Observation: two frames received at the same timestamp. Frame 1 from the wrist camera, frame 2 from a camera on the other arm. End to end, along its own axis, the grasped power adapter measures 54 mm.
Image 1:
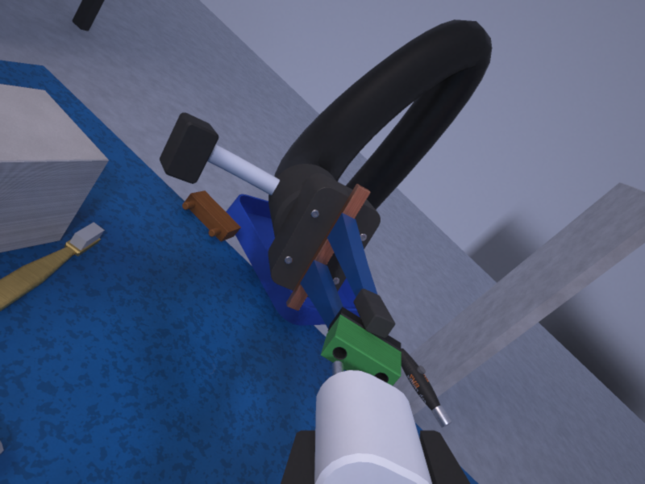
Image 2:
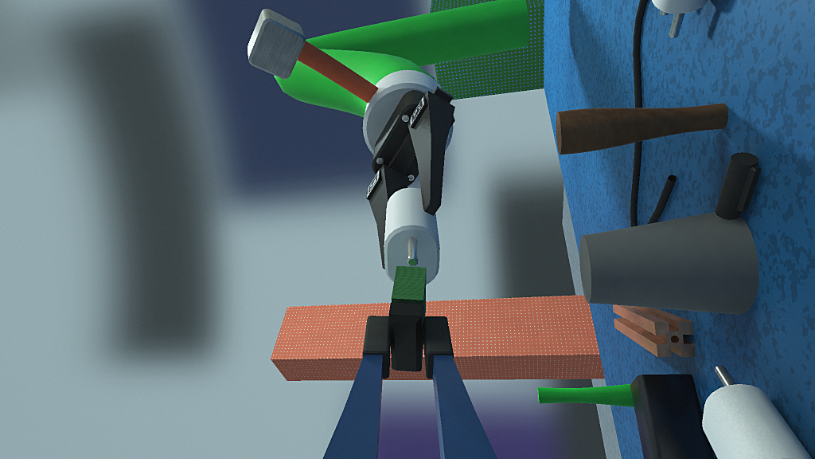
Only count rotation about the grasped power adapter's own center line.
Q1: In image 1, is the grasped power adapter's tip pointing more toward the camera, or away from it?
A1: Away

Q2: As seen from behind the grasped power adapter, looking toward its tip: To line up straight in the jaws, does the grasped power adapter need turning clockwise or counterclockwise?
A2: Counterclockwise
